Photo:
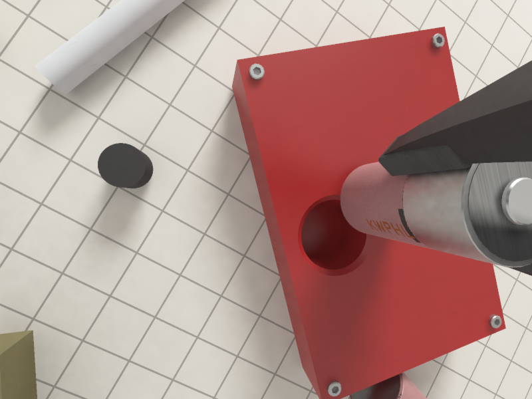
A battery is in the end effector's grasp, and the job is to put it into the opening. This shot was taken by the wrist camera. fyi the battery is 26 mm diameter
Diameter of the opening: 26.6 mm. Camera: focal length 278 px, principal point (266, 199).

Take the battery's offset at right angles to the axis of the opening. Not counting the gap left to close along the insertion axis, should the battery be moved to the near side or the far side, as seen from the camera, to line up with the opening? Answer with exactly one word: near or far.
near

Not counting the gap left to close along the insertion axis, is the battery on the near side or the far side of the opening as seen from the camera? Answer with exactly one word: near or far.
far

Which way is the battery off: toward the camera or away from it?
Away from the camera, 10.6 mm.

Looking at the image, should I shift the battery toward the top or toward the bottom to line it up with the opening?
Shift it toward the bottom of the image.
